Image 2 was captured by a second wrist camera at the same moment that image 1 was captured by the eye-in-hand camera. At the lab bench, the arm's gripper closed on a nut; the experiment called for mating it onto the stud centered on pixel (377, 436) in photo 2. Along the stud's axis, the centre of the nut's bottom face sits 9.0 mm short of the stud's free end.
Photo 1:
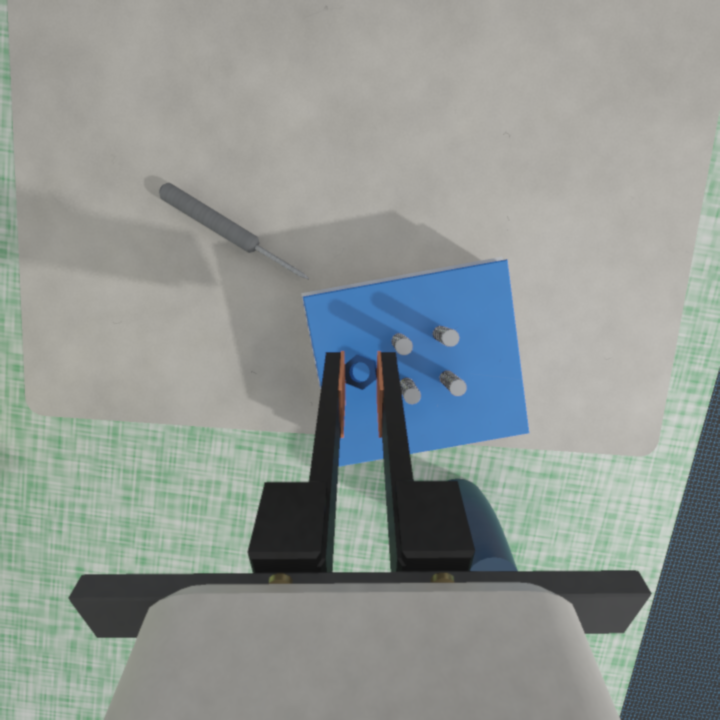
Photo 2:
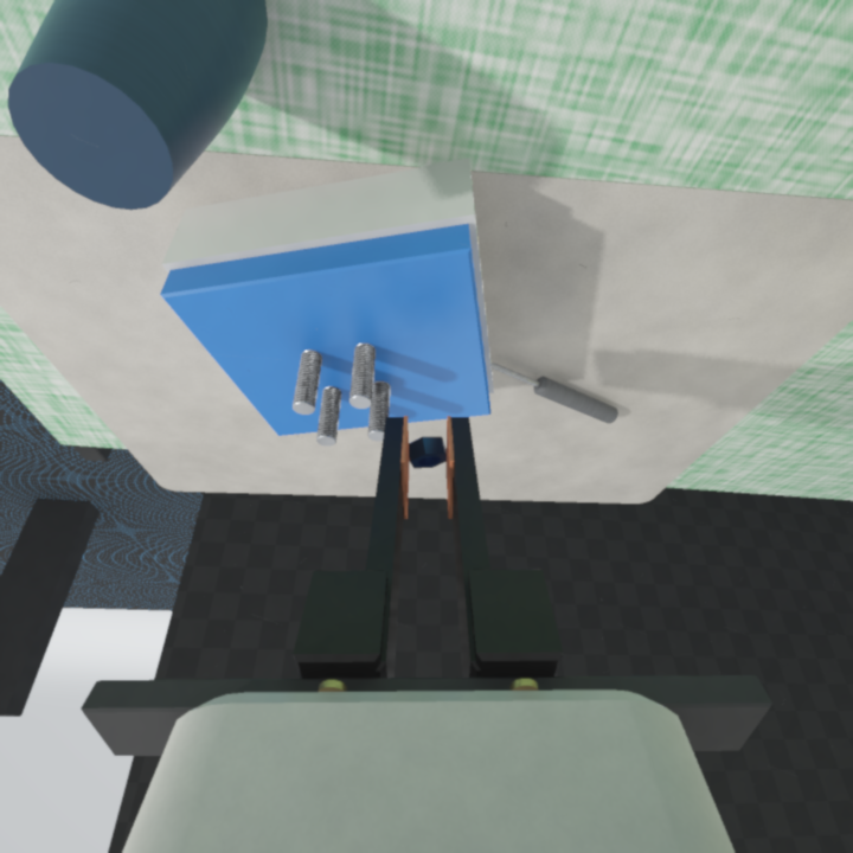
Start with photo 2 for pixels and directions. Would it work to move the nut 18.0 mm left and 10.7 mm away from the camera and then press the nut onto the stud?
Not yet. Tilt the nut's back end 10 deg left and 7 deg towards the camera, pivoting on its leading end. Then make that move, and guide it straight on.
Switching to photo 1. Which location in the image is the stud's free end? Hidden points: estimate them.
[404, 346]
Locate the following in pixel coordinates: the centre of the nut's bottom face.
[362, 371]
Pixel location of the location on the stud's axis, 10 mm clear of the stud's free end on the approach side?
[406, 349]
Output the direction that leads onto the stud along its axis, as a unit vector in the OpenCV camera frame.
[-0.01, -0.14, 0.99]
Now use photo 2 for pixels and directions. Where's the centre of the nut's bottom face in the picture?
[426, 443]
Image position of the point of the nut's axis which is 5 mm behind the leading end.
[428, 456]
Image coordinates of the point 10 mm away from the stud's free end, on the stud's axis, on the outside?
[376, 459]
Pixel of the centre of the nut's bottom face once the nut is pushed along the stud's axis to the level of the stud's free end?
[426, 422]
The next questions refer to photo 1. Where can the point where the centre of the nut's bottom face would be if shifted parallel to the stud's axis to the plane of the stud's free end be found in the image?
[362, 367]
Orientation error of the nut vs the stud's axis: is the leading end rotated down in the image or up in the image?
Down
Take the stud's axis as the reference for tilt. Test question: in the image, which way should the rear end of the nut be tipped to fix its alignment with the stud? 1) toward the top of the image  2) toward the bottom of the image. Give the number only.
2
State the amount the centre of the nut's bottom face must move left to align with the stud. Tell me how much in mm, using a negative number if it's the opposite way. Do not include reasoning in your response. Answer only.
-18.6
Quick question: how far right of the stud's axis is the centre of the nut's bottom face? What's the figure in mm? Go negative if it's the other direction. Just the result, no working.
-18.6
